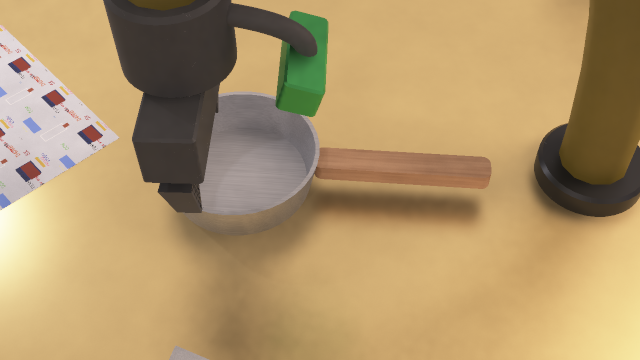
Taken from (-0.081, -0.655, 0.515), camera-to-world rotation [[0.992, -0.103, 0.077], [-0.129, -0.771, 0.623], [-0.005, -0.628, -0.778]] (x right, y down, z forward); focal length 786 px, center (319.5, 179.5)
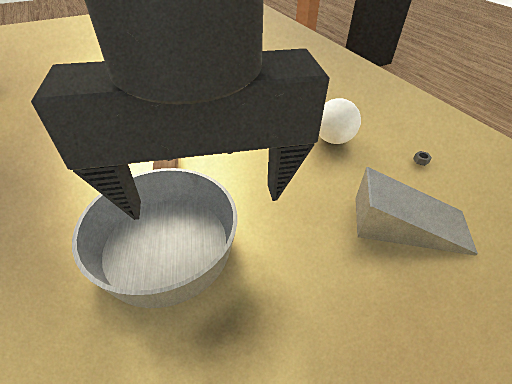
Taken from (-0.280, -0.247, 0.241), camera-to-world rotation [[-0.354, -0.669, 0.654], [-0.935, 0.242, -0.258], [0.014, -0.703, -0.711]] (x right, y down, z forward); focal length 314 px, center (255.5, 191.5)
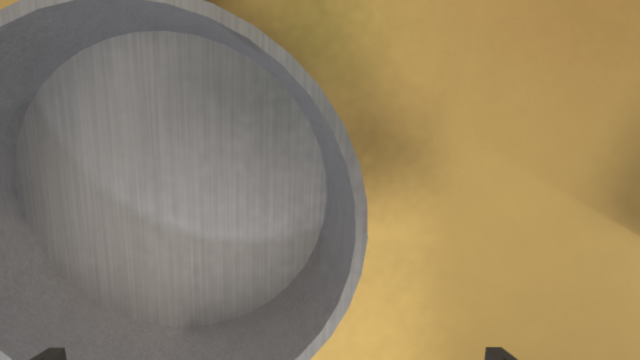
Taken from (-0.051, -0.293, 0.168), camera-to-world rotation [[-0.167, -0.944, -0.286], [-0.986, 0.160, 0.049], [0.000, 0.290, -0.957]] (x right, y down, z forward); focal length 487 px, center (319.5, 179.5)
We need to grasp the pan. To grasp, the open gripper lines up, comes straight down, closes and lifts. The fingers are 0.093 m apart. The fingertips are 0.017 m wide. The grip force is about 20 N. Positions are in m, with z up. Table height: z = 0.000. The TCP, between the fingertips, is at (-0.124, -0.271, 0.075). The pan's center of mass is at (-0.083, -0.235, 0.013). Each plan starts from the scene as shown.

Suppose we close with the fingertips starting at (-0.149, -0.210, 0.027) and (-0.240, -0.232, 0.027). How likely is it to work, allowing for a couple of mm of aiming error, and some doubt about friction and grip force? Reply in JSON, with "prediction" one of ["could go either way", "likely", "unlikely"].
{"prediction": "unlikely"}

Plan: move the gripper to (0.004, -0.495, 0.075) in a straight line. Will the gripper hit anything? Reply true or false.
false
